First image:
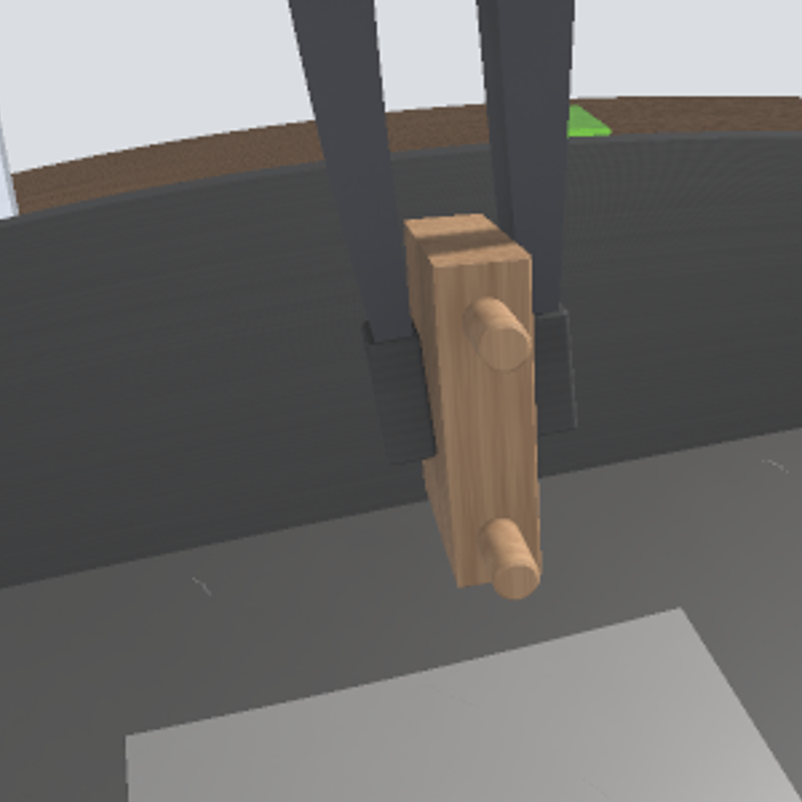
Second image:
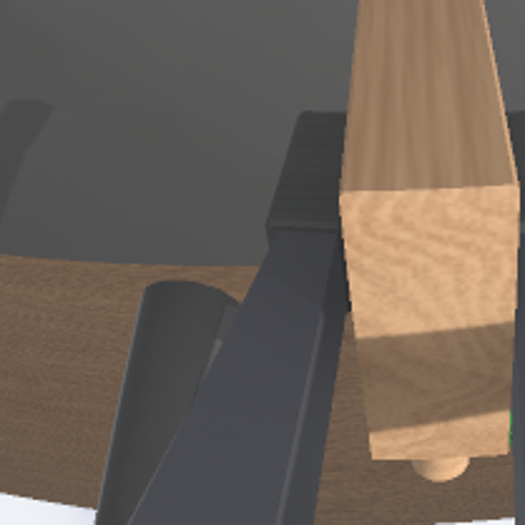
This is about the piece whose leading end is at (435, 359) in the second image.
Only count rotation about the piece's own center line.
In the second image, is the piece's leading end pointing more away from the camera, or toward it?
away

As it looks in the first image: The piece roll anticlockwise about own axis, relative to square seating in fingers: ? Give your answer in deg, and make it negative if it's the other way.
-4

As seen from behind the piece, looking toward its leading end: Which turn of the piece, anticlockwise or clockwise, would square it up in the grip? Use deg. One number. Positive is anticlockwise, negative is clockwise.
-4

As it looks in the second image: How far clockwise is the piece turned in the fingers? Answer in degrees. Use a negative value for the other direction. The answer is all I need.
-4

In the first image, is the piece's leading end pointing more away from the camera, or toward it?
toward

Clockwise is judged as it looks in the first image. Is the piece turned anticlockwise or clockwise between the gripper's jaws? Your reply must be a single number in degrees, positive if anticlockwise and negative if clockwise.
-4
